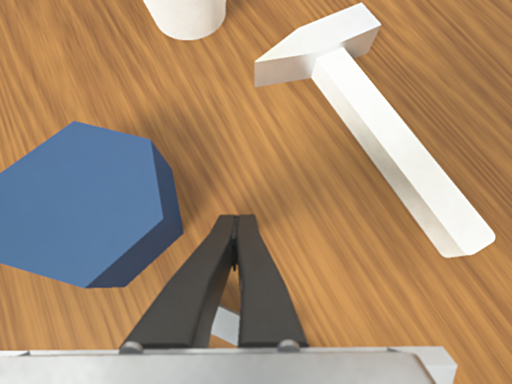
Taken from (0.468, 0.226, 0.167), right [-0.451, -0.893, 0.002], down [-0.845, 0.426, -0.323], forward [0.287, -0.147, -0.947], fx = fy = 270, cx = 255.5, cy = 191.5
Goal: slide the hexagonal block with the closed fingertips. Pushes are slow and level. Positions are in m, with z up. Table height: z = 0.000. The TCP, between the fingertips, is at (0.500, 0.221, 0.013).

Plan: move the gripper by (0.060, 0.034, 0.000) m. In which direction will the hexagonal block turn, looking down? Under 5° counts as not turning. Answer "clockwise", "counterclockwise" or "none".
counterclockwise

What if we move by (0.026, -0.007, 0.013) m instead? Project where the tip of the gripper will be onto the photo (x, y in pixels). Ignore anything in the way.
(226, 177)

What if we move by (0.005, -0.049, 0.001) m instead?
(306, 183)

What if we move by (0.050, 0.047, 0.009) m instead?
(124, 184)

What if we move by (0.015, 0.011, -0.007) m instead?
(211, 216)
